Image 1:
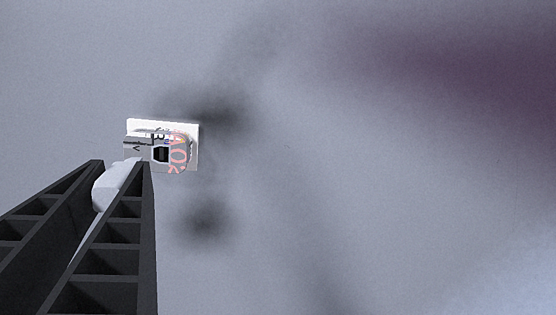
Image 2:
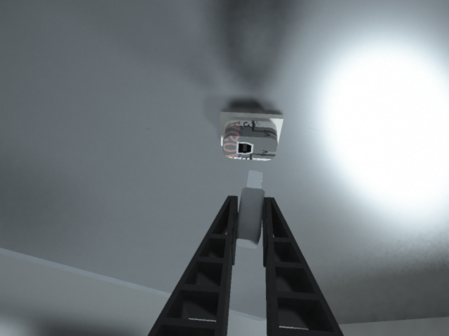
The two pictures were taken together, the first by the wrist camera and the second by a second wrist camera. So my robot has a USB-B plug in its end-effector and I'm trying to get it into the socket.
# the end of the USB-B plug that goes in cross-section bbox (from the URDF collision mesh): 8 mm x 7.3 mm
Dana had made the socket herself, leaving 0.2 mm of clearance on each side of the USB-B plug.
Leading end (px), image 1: (134, 165)
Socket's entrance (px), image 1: (161, 154)
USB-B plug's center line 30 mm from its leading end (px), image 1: (114, 190)
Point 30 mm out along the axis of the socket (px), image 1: (141, 176)
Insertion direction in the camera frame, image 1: [-0.03, -0.32, 0.95]
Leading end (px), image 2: (255, 174)
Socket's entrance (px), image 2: (244, 148)
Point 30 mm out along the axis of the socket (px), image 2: (242, 190)
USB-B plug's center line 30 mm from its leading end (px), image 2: (249, 225)
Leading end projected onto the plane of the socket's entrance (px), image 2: (256, 149)
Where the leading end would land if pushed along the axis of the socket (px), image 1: (147, 152)

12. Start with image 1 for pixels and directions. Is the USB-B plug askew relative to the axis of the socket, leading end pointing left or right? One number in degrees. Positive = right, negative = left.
-5.1

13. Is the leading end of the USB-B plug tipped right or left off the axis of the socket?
Left

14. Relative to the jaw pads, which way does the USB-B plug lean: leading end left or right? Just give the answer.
Left

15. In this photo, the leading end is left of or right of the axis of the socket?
Left

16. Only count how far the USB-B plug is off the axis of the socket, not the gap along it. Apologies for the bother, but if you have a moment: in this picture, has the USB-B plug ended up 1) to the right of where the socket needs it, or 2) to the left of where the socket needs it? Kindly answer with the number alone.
2

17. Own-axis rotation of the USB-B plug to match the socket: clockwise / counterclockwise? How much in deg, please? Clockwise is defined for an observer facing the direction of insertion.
Clockwise, 3.1°

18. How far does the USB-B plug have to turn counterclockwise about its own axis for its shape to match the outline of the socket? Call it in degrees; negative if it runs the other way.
-3.1

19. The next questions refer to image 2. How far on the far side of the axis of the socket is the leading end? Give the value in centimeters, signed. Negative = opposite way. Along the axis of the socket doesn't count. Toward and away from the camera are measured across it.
0.06
